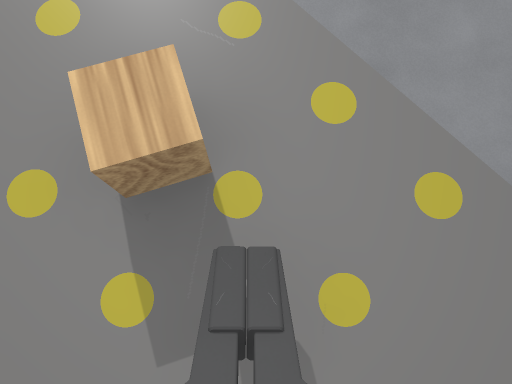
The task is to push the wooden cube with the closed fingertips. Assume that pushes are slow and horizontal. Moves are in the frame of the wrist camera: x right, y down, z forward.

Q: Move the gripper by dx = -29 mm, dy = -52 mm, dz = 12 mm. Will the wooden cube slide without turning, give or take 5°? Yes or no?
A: No

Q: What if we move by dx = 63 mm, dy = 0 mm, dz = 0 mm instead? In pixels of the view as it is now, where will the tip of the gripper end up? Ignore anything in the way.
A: [437, 261]
